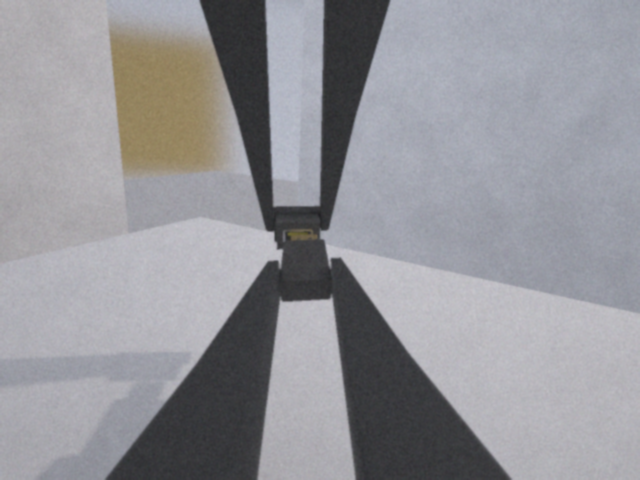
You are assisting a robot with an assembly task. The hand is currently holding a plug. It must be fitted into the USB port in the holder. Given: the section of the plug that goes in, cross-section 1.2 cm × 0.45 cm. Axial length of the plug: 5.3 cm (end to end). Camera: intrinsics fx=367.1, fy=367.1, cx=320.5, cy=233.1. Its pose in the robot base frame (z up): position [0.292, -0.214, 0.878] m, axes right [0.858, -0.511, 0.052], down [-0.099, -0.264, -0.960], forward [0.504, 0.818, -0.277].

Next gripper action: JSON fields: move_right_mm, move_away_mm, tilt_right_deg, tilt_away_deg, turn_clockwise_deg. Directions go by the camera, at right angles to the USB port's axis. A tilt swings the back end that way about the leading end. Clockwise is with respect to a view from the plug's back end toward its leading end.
{"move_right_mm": -2.7, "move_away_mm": -1.5, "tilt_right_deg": 2, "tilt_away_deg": 2, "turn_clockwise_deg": 2}
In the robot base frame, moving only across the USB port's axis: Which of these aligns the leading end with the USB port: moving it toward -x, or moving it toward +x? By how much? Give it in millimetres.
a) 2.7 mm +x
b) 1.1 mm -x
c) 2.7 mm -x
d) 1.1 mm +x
c
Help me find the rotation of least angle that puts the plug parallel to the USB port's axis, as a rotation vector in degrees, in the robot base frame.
[1, -1, 2]
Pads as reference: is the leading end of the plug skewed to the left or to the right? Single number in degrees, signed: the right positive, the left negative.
-1
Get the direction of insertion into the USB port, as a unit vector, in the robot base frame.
[0.43, 0.90, 0.07]
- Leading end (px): (304,239)
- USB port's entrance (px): (298,236)
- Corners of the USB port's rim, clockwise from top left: (284,231), (311,231), (311,240), (285,241)
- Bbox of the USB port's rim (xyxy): [284, 231, 311, 241]
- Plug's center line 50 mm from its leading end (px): (305,287)
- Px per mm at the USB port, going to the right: 2.1
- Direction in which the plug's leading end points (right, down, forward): [-0.05, -0.32, 0.95]
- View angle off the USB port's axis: 21 deg
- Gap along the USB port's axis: 0.9 mm
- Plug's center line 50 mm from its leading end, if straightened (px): (310,290)
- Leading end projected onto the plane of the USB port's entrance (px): (304,238)
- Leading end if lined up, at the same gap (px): (298,236)
